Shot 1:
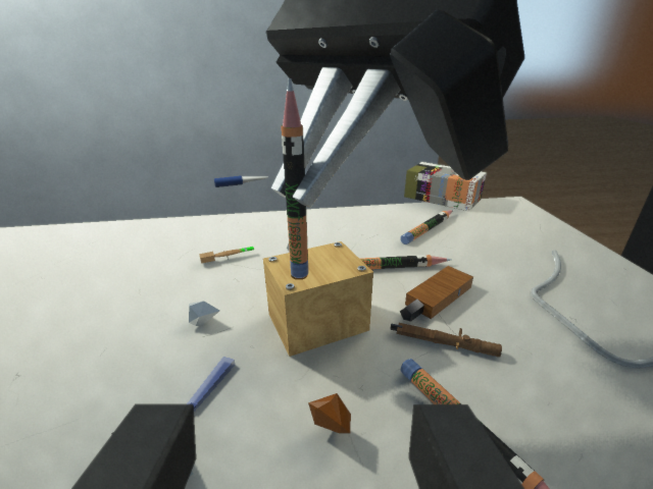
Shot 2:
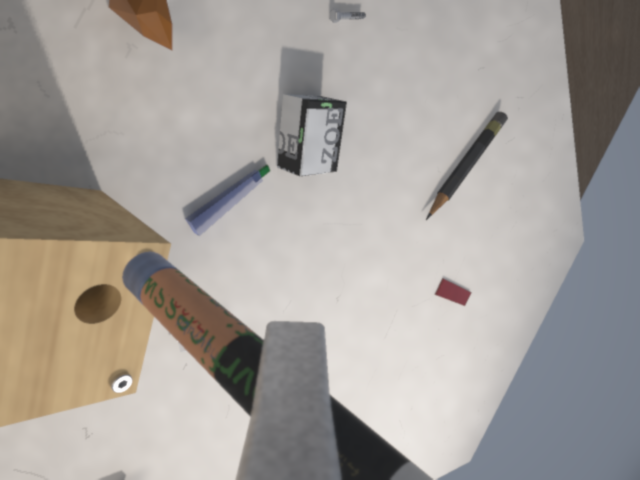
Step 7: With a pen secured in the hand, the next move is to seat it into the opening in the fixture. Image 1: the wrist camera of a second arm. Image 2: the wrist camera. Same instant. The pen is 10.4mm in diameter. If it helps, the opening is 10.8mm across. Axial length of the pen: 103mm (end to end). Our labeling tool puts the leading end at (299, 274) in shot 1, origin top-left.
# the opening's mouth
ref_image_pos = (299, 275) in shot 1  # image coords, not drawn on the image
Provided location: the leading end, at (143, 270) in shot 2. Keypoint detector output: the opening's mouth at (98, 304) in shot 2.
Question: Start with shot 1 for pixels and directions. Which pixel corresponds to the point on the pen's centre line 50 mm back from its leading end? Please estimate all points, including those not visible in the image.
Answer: (295, 192)
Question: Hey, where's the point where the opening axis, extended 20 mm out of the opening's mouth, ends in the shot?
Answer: (298, 247)
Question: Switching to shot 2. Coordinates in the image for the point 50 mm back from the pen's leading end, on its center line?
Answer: (284, 400)
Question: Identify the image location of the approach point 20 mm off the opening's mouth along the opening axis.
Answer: (133, 346)
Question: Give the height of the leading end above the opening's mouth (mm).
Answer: 9.5 mm
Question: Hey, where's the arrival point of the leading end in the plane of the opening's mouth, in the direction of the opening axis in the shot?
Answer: (126, 254)
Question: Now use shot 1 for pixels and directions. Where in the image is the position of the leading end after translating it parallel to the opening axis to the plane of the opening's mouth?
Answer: (300, 287)
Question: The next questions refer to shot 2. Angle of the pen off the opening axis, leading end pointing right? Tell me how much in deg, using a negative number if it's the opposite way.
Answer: 0
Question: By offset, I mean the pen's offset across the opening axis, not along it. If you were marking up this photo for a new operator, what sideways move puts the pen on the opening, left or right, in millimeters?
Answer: Left, 12.1 mm
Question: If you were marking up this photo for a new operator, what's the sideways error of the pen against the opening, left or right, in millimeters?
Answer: Right, 12.1 mm
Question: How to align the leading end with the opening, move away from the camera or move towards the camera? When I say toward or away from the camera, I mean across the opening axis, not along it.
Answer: away
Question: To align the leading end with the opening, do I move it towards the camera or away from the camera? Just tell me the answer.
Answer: away
